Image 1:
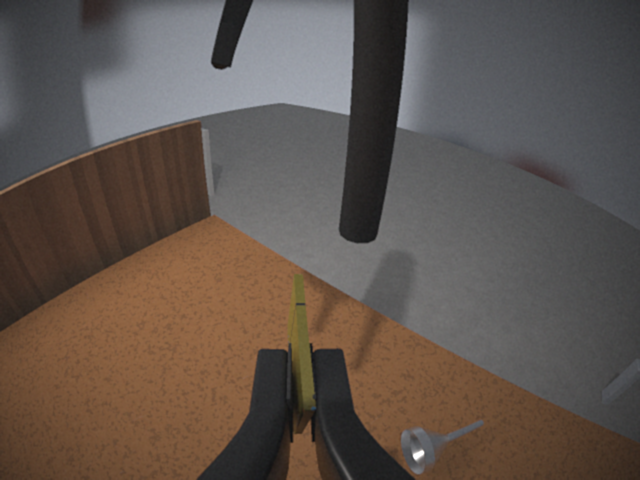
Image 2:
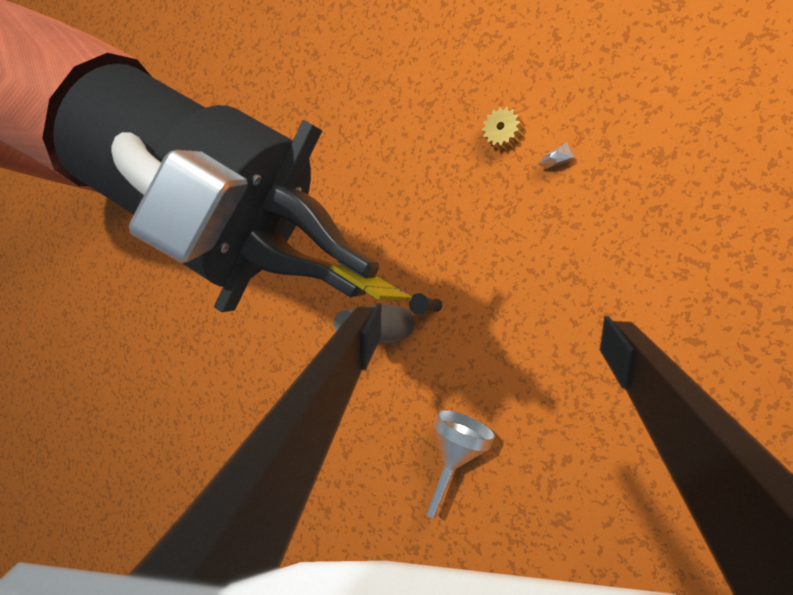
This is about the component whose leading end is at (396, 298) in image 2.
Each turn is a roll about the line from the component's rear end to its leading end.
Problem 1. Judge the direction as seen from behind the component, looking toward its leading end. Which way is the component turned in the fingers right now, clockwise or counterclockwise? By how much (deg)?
clockwise, 6°
